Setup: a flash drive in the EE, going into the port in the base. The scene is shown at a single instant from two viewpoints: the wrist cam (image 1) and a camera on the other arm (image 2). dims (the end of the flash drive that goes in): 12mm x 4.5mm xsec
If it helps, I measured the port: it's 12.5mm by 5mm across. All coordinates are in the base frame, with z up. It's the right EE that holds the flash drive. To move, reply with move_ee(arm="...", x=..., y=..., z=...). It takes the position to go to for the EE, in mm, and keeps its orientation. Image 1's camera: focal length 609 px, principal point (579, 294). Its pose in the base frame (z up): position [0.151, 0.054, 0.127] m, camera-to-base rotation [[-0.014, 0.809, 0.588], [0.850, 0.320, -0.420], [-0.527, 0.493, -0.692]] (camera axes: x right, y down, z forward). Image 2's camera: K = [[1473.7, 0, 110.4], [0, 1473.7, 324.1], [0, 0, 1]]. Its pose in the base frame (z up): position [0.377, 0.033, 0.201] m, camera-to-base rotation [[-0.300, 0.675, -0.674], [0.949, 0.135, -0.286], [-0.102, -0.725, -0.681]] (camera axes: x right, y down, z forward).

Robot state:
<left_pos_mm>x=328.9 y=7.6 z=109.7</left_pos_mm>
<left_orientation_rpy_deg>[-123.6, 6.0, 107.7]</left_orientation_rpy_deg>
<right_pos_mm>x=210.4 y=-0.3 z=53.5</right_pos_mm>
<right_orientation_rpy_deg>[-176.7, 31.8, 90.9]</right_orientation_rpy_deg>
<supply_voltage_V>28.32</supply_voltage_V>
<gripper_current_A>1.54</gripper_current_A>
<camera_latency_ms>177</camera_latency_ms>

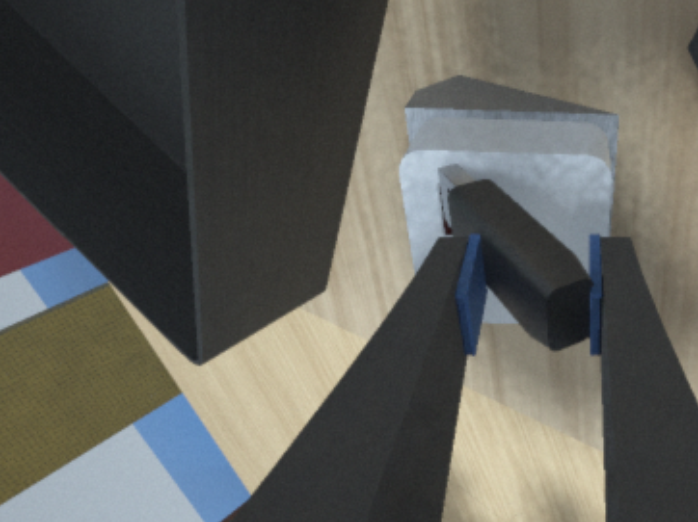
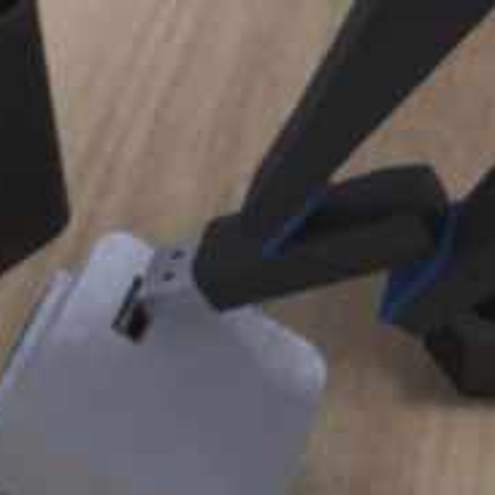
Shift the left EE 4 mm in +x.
move_ee(arm="left", x=332.9, y=7.6, z=109.7)
